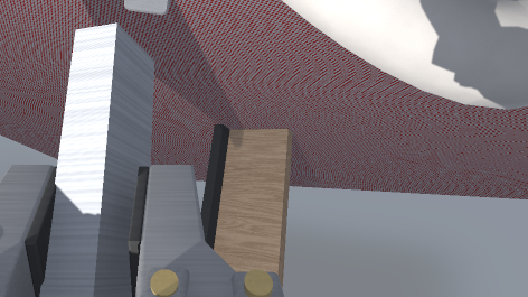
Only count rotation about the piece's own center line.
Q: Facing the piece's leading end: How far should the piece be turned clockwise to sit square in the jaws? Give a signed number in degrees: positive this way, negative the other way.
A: -18.2

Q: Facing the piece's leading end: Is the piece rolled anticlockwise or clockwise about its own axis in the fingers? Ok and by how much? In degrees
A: 18.2° clockwise

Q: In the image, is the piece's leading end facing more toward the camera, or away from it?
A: away

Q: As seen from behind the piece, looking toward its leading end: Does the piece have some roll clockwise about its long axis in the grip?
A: no

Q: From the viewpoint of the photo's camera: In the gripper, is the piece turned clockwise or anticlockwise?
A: anticlockwise
